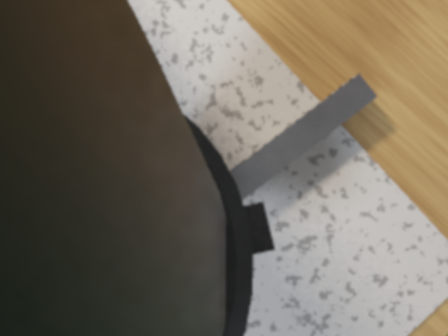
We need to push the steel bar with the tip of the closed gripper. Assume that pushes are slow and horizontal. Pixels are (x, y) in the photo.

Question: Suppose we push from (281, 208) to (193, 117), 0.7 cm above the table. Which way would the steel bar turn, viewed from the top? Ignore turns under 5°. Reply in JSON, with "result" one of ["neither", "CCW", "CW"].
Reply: {"result": "CW"}
